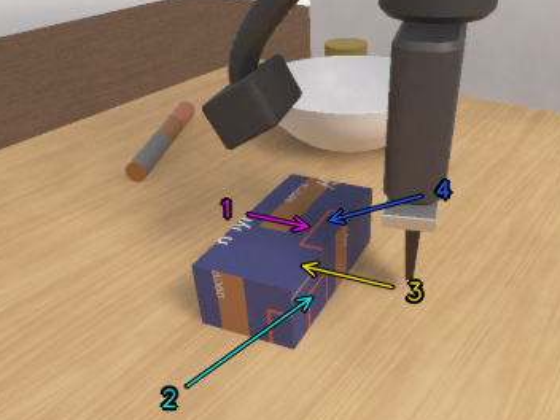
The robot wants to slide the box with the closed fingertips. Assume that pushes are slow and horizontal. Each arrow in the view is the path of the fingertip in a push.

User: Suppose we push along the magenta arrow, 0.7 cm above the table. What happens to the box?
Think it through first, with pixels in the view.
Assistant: The push goes from [248, 214] to [307, 226].
In the view, it goes mostly right.
The center of mass is at [292, 251]. Projected to the push's height, it's at [293, 267].
The push's line passes above the center of mass.
Pushing right, above the center of mass, turns it clockwise.
Answer: It slides, and turns clockwise by about 15° (seen from above).
